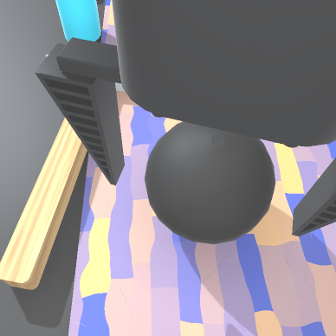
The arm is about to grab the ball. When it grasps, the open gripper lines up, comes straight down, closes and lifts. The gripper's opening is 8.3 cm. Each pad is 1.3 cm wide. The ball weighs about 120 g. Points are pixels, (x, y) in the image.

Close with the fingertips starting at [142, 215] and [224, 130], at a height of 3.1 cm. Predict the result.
It's held firmly, and lifts cleanly.
